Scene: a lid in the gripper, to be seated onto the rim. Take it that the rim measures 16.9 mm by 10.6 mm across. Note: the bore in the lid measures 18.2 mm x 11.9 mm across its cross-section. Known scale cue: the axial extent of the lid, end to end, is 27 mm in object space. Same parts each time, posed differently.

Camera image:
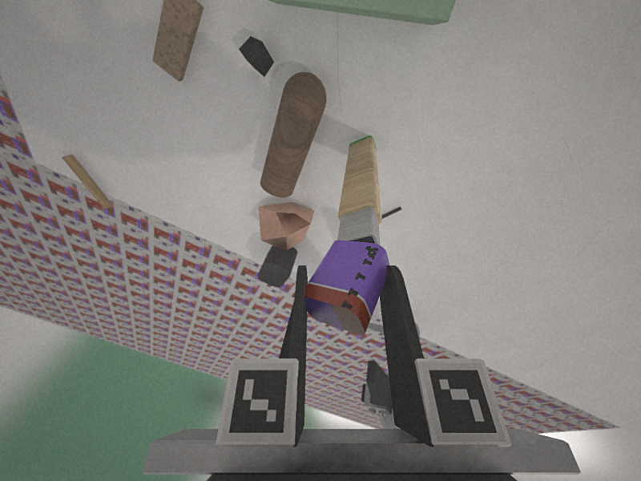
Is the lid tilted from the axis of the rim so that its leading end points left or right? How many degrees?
right, 20°
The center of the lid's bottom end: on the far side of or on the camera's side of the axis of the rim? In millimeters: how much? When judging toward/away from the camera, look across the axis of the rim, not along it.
camera's side, 3.4 mm
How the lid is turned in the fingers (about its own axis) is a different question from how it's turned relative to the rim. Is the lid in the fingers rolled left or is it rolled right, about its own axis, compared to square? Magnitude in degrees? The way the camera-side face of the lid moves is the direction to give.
left, 23°
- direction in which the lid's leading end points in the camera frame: [0.47, -0.68, 0.57]

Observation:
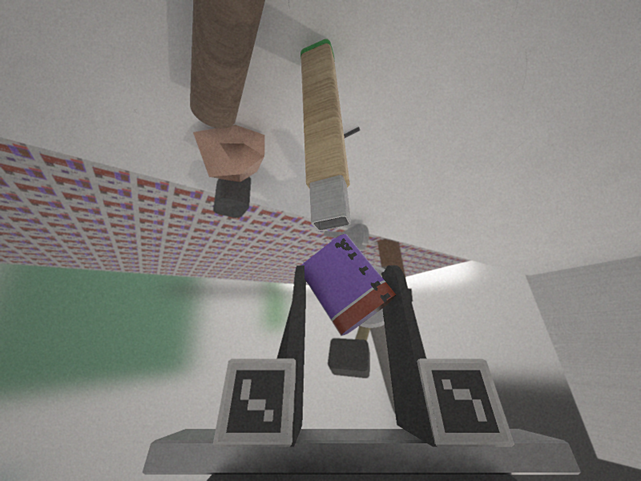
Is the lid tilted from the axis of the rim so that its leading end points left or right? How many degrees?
left, 30°
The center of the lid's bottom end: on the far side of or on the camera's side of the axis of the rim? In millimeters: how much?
camera's side, 9.8 mm
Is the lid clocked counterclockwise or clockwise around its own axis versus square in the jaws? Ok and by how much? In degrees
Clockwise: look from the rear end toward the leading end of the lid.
counterclockwise, 21°
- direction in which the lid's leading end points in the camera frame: [-0.54, -0.73, 0.43]

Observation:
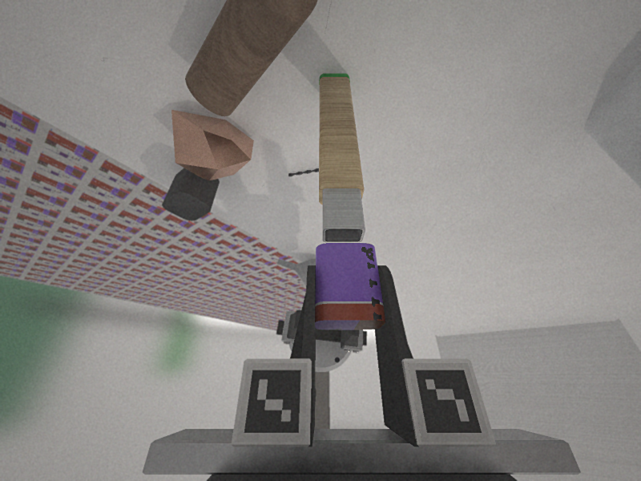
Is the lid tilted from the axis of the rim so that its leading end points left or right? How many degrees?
0°
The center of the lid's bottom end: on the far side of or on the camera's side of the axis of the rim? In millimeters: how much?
0.0 mm
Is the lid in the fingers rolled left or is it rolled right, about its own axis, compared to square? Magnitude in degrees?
0°
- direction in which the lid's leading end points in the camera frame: [0.00, -0.85, 0.52]

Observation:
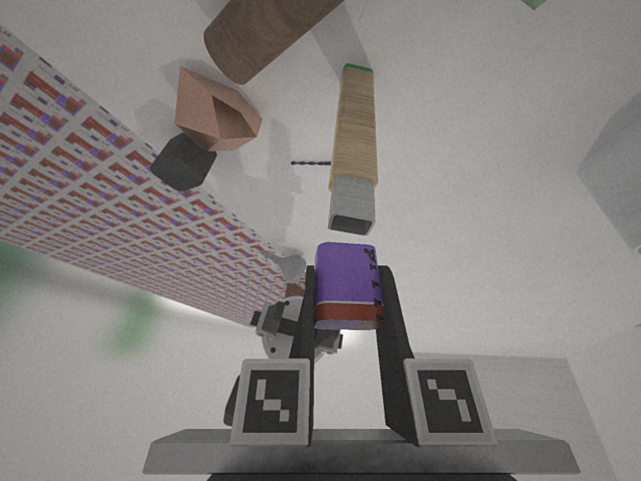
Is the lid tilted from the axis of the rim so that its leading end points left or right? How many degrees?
left, 6°
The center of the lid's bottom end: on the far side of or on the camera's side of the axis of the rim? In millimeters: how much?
far side, 6.5 mm
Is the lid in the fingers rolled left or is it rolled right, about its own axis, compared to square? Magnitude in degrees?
right, 8°
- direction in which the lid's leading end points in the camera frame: [0.00, -0.85, 0.52]

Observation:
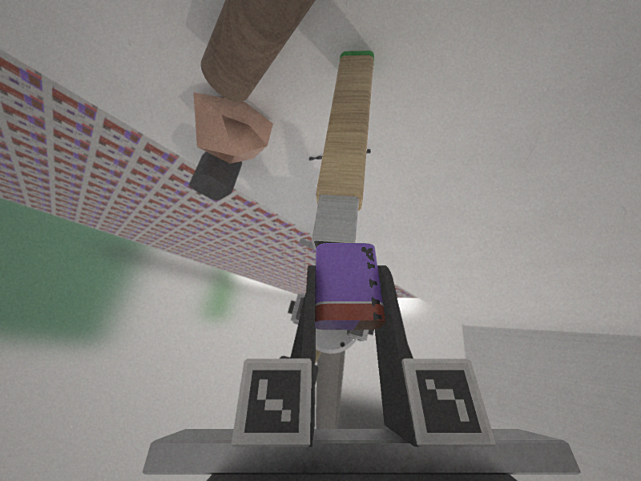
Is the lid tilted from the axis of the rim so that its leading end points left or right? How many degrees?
left, 8°
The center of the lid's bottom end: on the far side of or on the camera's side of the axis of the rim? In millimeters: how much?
camera's side, 0.9 mm
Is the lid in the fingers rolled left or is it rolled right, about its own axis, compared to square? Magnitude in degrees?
0°
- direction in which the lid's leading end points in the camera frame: [0.00, -0.85, 0.52]

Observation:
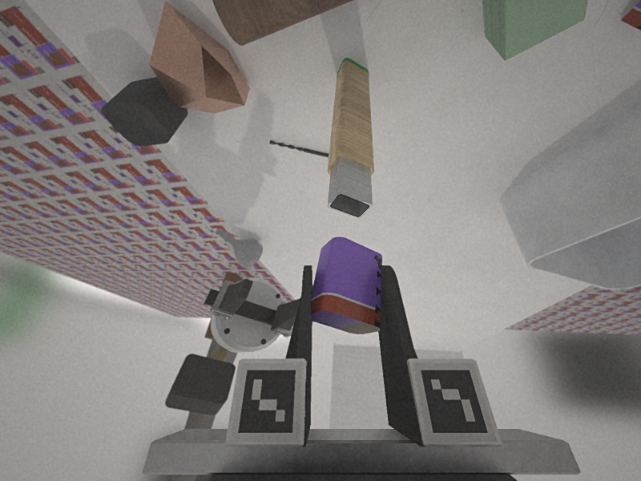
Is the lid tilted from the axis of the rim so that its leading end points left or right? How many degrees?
right, 5°
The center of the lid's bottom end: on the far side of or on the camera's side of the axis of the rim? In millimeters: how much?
far side, 5.3 mm
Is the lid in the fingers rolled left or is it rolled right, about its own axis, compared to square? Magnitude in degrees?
right, 27°
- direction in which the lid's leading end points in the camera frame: [0.18, -0.82, 0.55]

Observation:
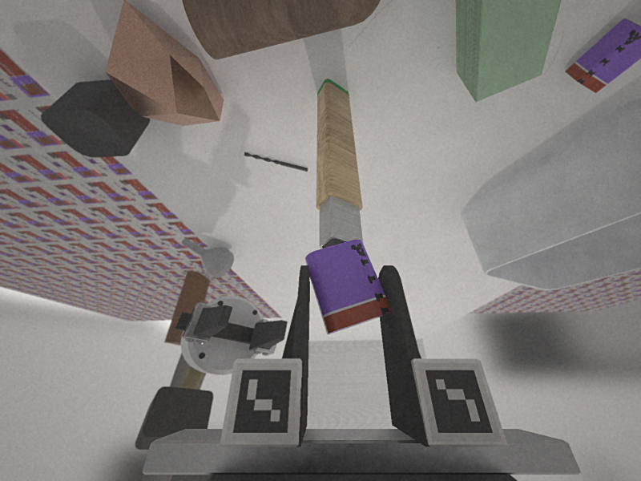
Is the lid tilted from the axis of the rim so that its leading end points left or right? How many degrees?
left, 17°
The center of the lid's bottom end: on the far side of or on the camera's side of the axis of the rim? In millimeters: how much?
camera's side, 6.1 mm
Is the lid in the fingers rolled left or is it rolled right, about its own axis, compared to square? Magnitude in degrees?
right, 1°
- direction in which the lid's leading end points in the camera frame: [-0.30, -0.87, 0.39]

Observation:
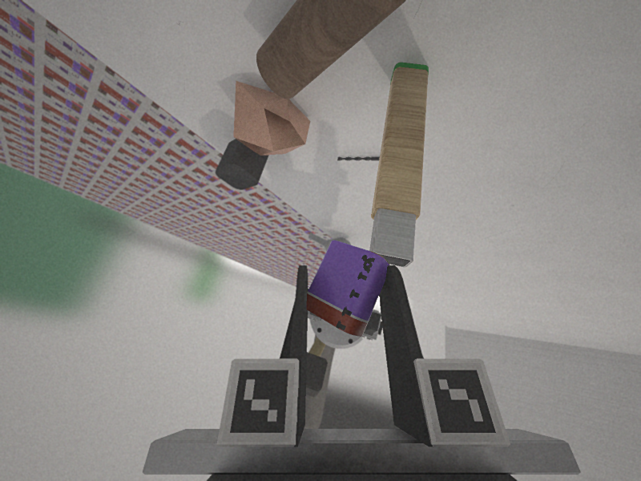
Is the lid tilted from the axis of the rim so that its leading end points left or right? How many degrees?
right, 15°
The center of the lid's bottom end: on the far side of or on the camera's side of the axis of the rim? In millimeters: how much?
camera's side, 12.8 mm
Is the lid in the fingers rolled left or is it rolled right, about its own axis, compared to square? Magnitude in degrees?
left, 33°
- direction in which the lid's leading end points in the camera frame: [0.43, -0.89, 0.17]
